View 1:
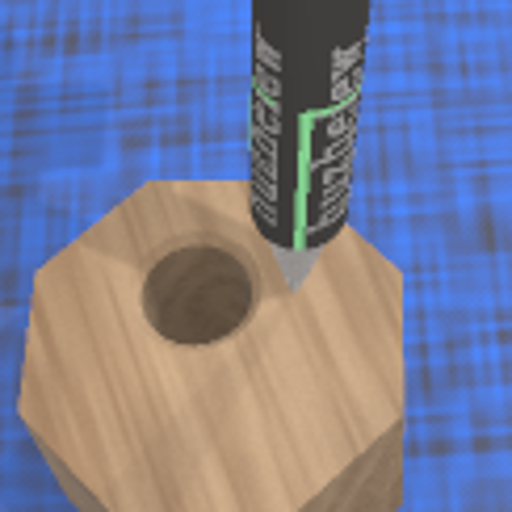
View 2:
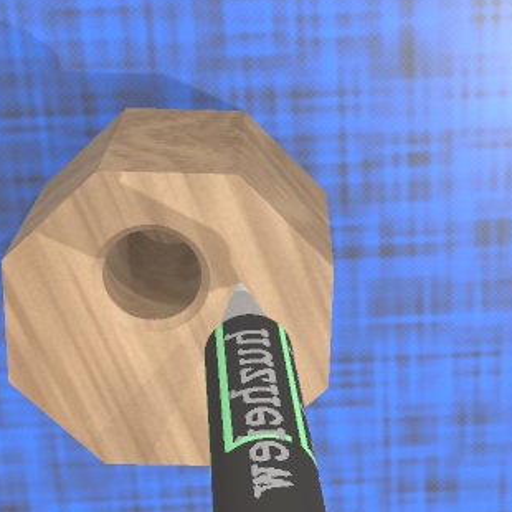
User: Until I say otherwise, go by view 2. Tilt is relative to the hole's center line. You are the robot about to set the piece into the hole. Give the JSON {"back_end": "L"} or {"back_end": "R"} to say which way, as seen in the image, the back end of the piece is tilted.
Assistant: {"back_end": "R"}
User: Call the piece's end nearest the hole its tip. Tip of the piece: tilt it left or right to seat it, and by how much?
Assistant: Right by 5°
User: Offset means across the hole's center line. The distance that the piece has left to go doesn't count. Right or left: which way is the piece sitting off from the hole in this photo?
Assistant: right
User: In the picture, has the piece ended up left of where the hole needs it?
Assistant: No
